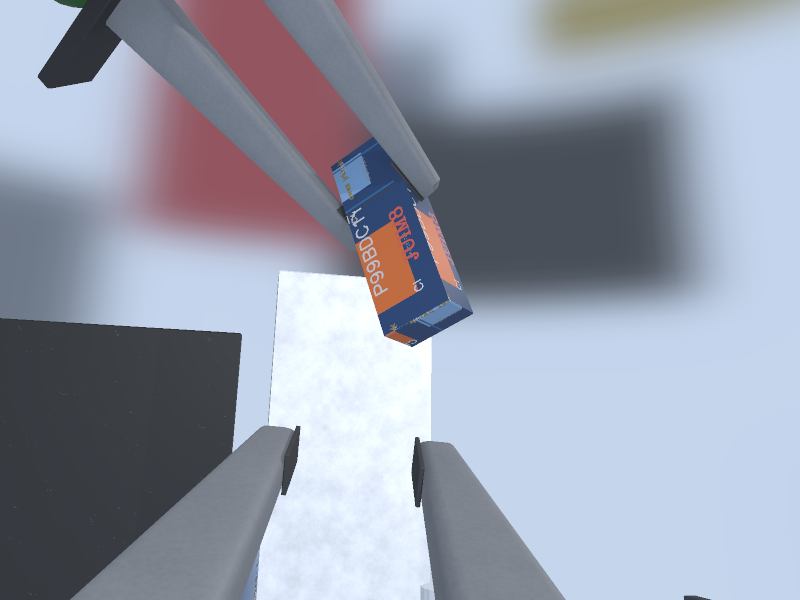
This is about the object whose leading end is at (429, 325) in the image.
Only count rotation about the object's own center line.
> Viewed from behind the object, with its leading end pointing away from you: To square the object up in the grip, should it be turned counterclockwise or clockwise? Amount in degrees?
Clockwise, 9.0°
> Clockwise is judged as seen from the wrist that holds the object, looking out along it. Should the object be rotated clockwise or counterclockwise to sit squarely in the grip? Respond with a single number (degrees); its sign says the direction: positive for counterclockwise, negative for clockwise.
-9.0
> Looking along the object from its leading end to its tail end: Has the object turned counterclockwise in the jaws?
No
